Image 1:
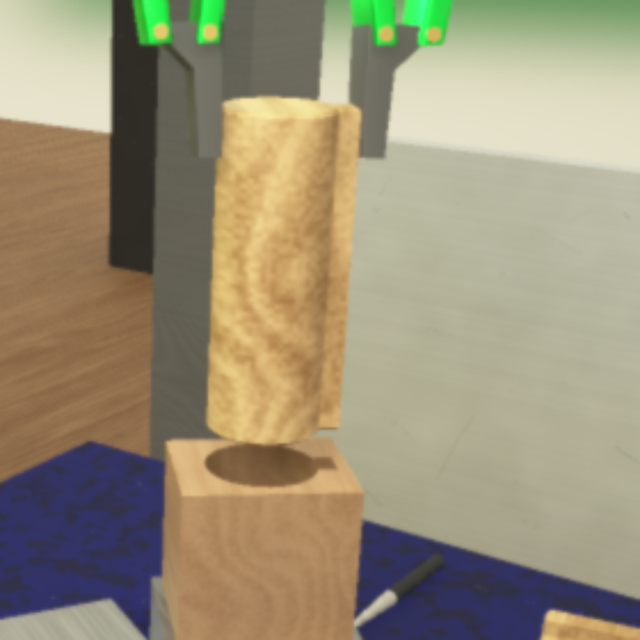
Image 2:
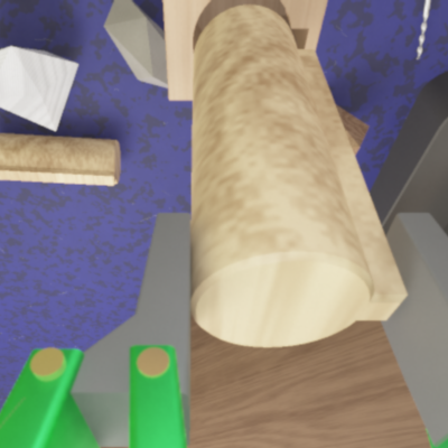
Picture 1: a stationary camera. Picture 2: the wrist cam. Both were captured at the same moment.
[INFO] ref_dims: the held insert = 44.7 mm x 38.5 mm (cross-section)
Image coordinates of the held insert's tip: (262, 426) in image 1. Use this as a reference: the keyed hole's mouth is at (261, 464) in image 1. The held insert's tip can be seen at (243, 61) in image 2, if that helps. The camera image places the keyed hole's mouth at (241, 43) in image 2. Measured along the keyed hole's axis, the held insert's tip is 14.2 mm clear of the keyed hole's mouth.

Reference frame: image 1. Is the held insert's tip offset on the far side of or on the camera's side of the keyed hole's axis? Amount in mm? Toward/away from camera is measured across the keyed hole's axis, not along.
camera's side, 0.2 mm
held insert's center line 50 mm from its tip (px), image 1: (269, 286)
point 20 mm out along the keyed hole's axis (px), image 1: (264, 410)
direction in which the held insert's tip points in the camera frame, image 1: [-0.02, 0.94, 0.35]
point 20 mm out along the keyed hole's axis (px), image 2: (245, 68)
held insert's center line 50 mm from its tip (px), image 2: (255, 141)
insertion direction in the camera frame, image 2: [0.00, -0.81, 0.59]
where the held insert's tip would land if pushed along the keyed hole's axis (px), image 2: (240, 43)
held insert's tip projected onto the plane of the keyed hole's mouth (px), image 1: (260, 464)
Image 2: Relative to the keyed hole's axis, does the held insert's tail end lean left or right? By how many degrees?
0°
